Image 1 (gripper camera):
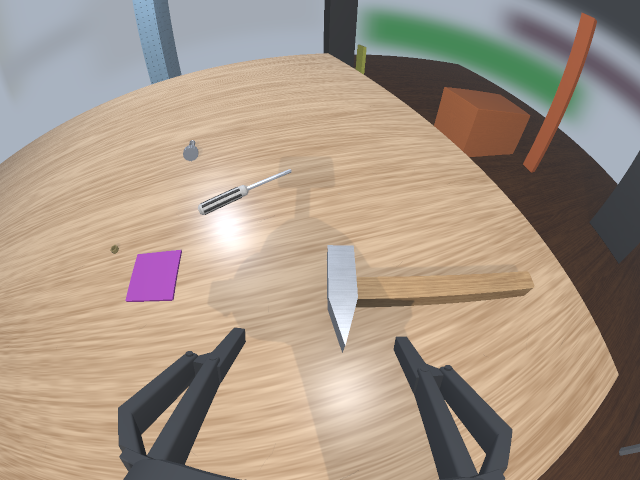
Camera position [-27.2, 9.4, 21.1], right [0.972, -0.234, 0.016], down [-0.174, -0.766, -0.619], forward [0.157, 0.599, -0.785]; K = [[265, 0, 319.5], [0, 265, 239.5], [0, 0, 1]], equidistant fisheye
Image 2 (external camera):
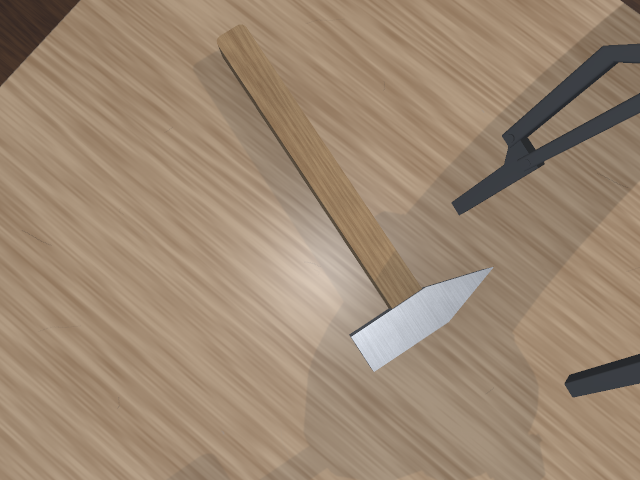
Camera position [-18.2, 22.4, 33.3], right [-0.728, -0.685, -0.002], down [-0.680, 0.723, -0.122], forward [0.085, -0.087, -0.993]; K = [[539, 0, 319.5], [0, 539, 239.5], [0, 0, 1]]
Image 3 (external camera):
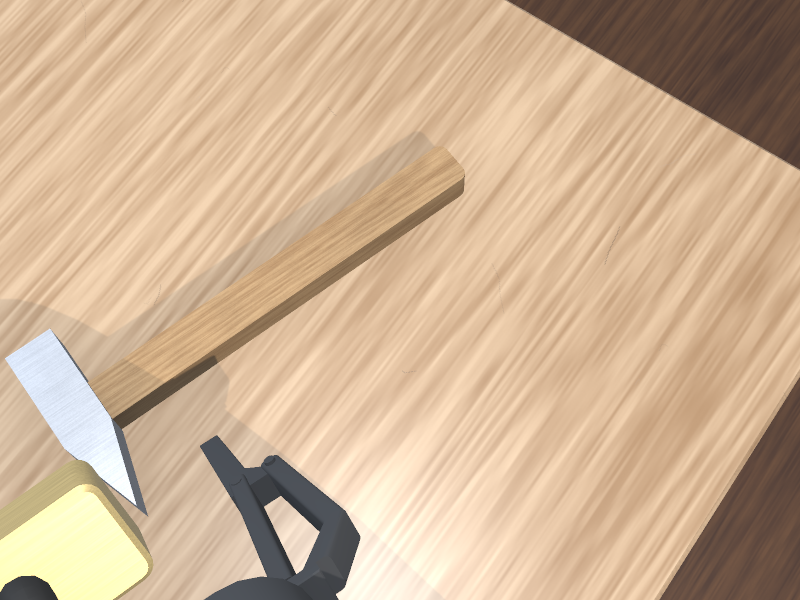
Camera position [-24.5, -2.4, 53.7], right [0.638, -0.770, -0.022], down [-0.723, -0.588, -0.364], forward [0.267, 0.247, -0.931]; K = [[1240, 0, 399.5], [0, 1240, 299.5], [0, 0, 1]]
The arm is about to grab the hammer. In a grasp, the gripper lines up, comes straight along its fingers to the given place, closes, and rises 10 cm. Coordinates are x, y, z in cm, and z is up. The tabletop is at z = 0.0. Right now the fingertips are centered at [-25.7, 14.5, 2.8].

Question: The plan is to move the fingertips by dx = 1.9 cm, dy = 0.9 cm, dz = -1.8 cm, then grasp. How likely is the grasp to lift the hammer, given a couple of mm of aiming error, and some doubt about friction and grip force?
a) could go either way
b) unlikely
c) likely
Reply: a

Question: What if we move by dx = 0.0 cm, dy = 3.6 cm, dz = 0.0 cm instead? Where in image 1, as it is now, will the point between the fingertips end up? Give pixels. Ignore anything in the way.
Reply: [308, 297]

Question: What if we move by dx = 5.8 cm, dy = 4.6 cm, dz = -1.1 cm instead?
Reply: [372, 278]

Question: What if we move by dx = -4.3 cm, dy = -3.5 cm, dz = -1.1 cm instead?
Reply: [270, 403]
